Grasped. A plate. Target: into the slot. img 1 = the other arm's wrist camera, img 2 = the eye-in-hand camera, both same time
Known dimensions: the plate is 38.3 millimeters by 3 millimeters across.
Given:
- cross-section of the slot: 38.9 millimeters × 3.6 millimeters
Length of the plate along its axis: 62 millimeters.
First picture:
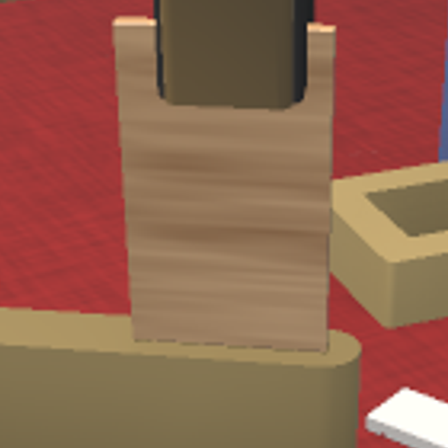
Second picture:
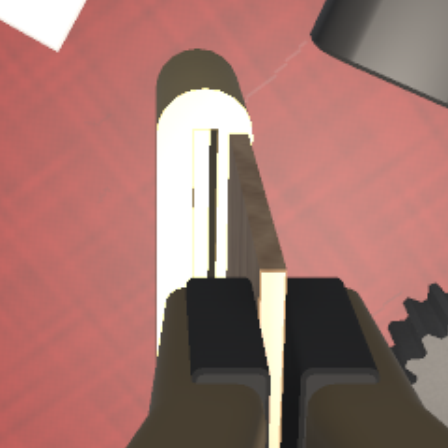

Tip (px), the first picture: [229, 342]
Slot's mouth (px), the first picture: [231, 341]
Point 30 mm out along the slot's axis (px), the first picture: [229, 201]
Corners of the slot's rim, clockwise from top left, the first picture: [138, 331], [328, 343], [327, 352], [134, 339]
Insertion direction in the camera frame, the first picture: [0.01, 0.80, 0.61]
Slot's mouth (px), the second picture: [204, 246]
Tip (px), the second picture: [235, 249]
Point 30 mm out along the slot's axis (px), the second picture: [212, 316]
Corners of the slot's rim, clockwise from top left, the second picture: [194, 129], [217, 129], [213, 355], [192, 355]
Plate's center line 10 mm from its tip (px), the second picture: [239, 270]
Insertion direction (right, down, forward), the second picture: [0.00, -0.34, 0.94]
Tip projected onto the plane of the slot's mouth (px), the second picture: [234, 243]
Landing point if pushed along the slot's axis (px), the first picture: [229, 354]

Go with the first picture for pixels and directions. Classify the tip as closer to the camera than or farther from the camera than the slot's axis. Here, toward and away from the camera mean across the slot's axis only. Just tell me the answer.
Closer

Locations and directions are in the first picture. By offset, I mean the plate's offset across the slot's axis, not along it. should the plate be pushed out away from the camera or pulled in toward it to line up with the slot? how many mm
pushed out away from the camera, 5 mm

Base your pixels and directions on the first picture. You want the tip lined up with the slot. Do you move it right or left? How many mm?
0 mm

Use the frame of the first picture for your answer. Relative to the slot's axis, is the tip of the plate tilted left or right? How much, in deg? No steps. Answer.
0.0°

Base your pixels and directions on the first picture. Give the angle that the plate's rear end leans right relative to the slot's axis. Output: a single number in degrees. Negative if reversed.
0.0

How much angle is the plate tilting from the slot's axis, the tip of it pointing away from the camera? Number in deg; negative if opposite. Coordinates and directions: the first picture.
-0.2
